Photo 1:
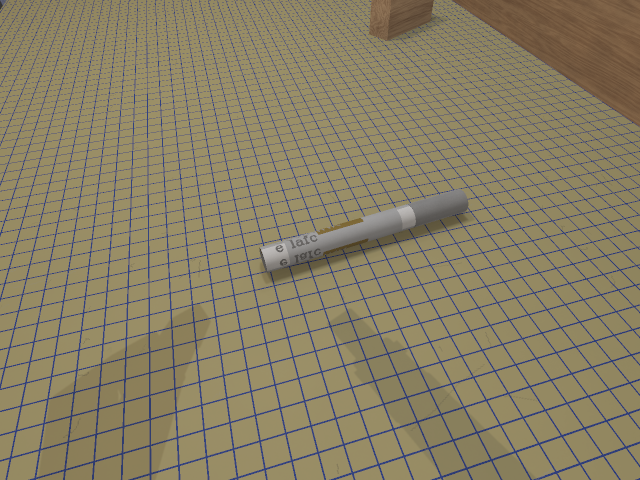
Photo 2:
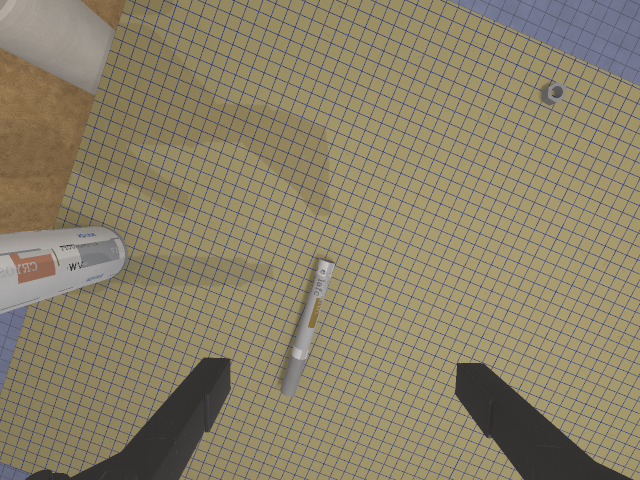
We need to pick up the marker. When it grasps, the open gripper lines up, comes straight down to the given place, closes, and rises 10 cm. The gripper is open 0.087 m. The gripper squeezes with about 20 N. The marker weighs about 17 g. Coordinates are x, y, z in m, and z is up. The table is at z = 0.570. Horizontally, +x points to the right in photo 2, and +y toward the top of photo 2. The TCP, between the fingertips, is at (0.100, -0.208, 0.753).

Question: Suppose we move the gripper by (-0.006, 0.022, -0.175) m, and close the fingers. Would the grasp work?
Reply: No.

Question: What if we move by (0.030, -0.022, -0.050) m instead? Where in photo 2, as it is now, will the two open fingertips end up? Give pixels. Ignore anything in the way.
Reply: (311, 362) and (466, 365)

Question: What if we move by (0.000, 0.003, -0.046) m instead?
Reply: (256, 321) and (417, 324)

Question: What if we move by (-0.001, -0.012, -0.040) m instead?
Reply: (251, 353) and (418, 357)

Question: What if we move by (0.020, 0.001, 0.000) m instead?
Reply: (282, 371) and (507, 375)

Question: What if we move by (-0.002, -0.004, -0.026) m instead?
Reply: (243, 351) and (426, 355)

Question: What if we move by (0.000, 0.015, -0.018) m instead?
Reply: (242, 318) and (438, 322)
